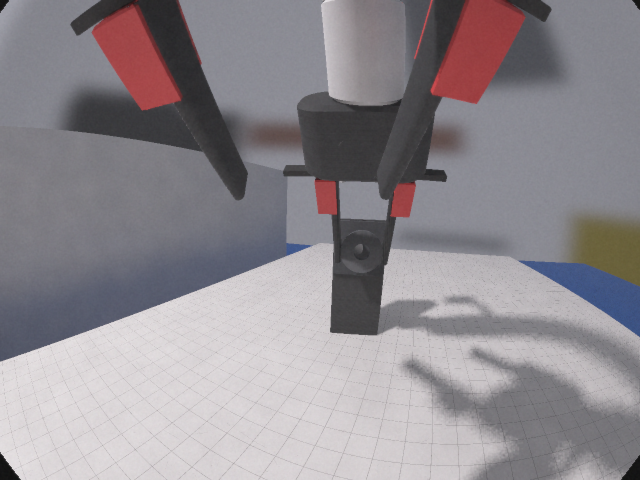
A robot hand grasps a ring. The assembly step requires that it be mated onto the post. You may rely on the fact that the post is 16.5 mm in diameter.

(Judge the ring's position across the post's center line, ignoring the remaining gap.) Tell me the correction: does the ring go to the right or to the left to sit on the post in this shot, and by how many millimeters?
To the left, 6.5 millimeters
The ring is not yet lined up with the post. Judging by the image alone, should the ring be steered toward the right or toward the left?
Toward the left
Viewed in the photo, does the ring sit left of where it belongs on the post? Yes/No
No
